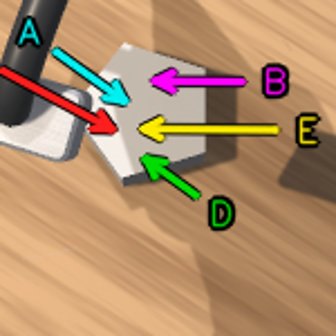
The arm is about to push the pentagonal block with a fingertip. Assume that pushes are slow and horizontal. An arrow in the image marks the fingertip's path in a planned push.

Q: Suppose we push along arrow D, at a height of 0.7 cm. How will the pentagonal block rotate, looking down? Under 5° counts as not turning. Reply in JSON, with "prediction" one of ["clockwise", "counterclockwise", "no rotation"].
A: {"prediction": "clockwise"}
